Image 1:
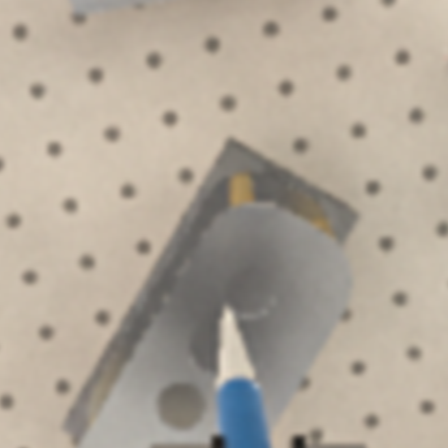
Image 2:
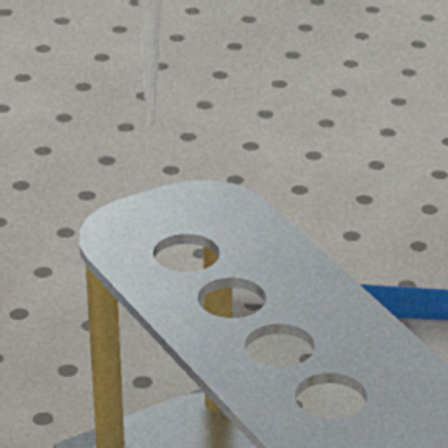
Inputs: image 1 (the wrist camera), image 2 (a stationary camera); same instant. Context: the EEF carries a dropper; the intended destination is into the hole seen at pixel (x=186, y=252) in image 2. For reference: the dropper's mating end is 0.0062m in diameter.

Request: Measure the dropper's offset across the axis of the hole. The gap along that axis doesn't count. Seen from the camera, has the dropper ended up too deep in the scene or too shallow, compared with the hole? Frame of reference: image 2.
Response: Too shallow

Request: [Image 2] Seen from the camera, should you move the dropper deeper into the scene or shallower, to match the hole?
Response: Deeper

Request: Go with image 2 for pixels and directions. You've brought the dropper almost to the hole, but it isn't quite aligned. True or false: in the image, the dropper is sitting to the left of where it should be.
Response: True

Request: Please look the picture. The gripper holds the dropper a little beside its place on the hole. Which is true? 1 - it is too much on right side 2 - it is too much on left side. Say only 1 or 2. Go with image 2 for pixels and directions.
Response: 2
